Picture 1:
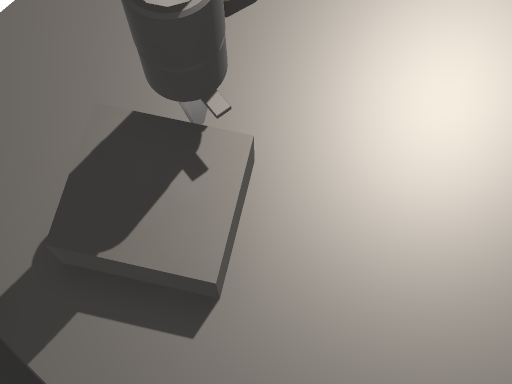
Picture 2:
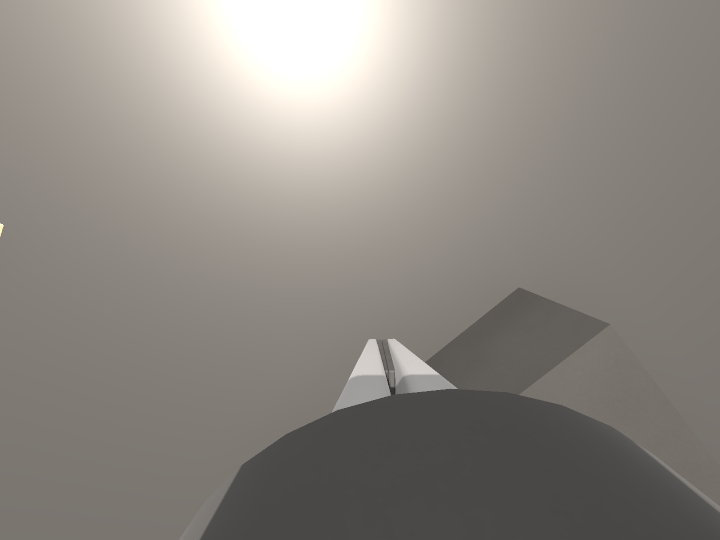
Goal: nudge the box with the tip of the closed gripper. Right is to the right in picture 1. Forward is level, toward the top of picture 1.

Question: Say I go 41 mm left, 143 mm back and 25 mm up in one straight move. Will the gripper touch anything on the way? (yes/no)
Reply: yes
